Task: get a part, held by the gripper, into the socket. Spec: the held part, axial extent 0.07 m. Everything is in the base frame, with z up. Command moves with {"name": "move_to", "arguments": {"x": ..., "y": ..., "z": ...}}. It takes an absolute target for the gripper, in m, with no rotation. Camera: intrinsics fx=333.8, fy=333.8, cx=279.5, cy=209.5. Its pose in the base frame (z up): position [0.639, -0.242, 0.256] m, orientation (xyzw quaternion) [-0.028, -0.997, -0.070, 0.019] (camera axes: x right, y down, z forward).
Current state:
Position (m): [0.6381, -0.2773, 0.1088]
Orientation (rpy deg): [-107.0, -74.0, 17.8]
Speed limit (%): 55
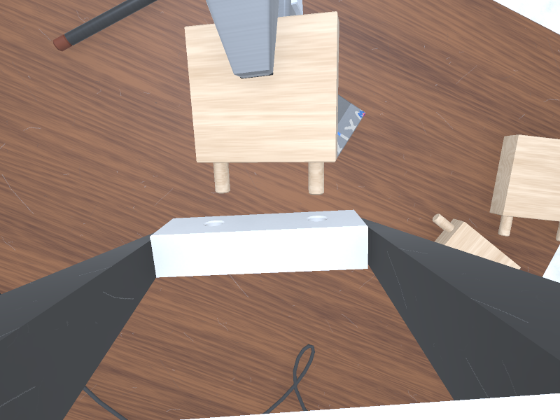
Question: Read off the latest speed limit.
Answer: 55%
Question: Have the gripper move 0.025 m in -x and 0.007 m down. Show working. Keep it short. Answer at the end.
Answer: Now at [0.6381, -0.2773, 0.1088]
Move by [-0.0250, 0.0000, -0.0070]
x: 0.6381 - 0.0250 = 0.6131
y: -0.2773 + 0.0000 = -0.2773
z: 0.1088 - 0.0070 = 0.1018
=> {"name": "move_to", "arguments": {"x": 0.6131, "y": -0.2773, "z": 0.1018}}
